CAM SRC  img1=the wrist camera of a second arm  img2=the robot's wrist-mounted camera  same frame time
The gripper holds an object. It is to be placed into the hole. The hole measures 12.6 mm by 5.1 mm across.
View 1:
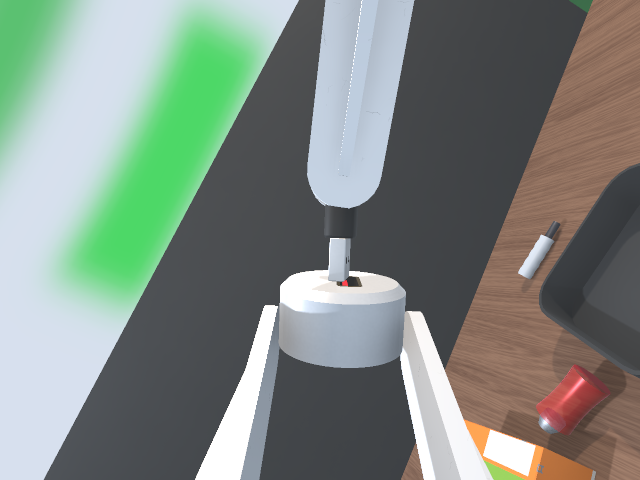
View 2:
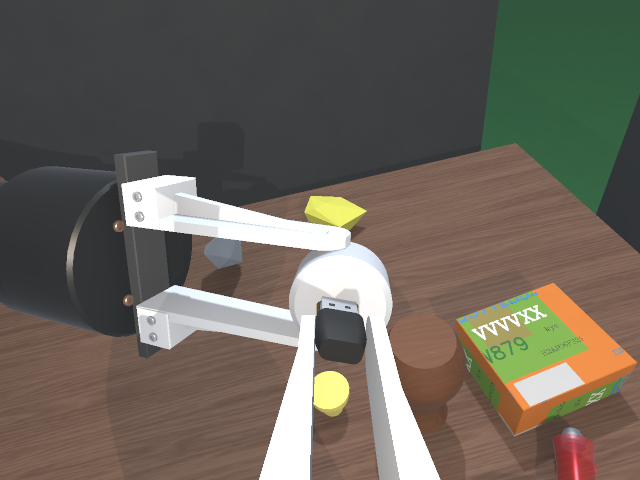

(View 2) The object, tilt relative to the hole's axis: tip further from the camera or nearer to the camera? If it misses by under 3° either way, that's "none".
none
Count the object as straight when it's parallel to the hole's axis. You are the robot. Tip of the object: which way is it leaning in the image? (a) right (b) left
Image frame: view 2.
b
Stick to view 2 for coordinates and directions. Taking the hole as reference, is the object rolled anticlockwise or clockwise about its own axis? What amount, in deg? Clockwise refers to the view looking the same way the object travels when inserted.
clockwise, 10°
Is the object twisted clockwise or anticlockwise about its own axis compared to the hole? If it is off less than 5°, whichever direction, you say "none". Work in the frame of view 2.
clockwise
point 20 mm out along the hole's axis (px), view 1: [351, 211]
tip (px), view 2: [338, 304]
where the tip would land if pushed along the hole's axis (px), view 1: [338, 280]
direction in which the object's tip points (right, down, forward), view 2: [0.01, -0.30, 0.95]
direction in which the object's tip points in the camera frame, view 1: [-0.04, 1.00, 0.04]
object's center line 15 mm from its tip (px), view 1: [341, 226]
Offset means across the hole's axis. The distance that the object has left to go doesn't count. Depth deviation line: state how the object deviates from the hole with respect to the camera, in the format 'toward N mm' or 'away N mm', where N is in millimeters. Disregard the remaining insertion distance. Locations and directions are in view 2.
toward 3 mm
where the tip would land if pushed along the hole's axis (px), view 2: [338, 303]
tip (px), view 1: [338, 278]
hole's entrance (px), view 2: [337, 311]
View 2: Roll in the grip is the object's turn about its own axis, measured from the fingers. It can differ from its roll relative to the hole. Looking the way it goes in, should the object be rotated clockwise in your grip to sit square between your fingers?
No
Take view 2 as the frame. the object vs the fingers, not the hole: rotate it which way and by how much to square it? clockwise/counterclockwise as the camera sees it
counterclockwise, 10°
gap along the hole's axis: 1 mm
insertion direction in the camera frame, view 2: [0.08, -0.29, 0.95]
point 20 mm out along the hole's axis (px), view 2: [334, 340]
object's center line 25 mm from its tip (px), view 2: [340, 342]
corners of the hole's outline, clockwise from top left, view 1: [338, 276], [355, 277], [359, 286], [340, 285]
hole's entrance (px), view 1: [348, 281]
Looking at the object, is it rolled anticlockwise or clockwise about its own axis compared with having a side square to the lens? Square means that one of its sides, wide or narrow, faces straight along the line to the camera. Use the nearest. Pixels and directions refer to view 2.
clockwise
